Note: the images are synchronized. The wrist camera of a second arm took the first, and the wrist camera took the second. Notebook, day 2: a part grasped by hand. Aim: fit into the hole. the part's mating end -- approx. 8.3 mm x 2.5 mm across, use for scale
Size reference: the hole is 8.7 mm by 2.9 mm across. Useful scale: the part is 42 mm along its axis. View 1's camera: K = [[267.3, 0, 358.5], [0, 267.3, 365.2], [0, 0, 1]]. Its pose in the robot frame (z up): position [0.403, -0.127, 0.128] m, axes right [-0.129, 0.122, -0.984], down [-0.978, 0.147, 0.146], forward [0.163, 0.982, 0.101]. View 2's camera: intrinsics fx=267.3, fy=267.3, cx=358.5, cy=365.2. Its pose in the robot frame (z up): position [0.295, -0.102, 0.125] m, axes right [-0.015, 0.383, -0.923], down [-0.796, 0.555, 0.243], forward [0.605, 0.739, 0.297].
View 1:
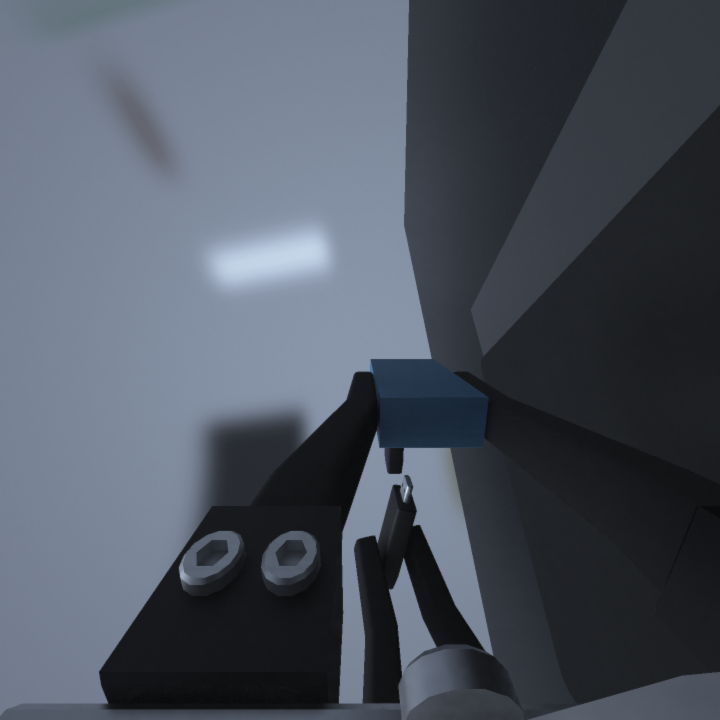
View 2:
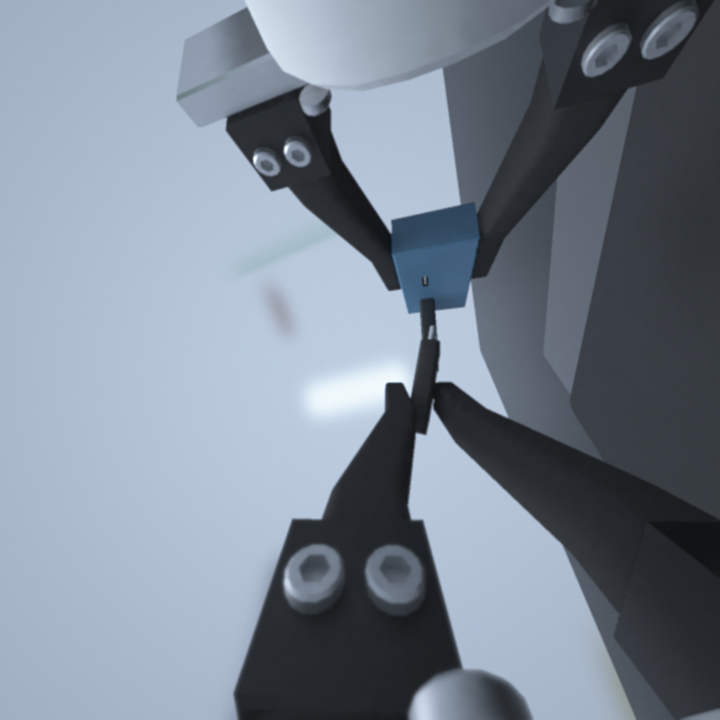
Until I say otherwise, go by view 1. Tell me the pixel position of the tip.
[408, 480]
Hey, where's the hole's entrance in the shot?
[403, 417]
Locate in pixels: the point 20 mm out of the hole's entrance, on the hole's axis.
[401, 464]
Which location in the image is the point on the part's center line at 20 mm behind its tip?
[396, 525]
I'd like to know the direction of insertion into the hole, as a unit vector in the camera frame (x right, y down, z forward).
[0.00, -0.98, -0.22]
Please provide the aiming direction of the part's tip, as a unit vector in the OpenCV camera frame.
[0.21, -0.96, -0.17]
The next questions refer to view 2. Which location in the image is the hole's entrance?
[425, 281]
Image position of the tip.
[433, 329]
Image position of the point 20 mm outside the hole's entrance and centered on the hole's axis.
[428, 323]
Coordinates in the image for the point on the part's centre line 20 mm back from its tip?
[426, 376]
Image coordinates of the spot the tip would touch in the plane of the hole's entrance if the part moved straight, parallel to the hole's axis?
[430, 276]
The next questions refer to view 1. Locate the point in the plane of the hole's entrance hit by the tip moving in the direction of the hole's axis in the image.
[411, 421]
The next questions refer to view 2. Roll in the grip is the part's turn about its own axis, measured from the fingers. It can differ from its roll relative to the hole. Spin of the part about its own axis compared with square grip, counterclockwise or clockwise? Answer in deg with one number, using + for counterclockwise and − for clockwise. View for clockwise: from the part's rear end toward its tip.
+15
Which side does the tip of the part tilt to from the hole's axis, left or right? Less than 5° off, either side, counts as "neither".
Right
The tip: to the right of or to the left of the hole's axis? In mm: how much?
2.2 mm right
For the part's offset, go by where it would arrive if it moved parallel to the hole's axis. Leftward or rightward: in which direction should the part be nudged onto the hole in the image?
Leftward
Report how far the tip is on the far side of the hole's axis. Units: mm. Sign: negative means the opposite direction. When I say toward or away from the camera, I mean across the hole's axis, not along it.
-3.7
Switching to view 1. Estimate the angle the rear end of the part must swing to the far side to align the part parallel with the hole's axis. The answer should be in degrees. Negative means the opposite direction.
+5
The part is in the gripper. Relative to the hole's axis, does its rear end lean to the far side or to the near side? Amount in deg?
5° to the near side
